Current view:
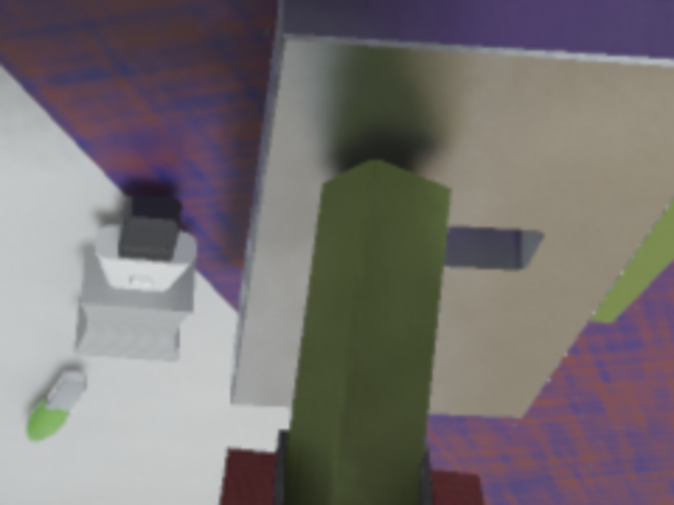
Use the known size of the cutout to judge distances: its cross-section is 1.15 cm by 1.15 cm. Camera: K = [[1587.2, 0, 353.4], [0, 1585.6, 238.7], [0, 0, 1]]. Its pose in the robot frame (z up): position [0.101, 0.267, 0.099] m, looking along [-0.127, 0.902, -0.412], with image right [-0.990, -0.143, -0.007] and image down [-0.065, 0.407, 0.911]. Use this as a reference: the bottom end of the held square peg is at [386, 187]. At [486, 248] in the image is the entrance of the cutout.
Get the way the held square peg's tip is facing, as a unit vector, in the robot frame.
[-0.10, -0.06, -0.99]
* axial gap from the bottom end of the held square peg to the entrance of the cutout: 1.7 mm
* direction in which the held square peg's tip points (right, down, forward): [0.12, -0.92, 0.37]
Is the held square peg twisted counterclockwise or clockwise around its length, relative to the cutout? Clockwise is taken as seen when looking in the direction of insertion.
clockwise
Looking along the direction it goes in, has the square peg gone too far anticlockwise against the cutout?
No
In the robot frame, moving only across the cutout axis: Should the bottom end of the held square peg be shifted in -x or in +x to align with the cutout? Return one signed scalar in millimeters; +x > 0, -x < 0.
-14.3
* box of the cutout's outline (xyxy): [428, 225, 547, 271]
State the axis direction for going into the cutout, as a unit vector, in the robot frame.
[0.00, 0.00, -1.00]
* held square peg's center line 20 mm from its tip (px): [363, 374]
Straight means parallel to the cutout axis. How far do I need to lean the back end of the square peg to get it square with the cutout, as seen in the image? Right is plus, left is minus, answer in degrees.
6°
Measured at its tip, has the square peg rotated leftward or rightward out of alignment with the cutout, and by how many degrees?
Rightward, 6°
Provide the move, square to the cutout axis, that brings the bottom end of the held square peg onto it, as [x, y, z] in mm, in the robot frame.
[-14.3, 17.2, 0.0]
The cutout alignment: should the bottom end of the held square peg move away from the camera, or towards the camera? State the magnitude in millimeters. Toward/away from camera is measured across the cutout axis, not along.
19.7 mm away
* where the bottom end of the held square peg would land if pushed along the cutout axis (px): [386, 172]
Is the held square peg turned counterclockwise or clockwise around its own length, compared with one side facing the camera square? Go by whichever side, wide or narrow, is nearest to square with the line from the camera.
clockwise
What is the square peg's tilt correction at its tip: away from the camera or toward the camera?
The tip needs 2° away from the camera.
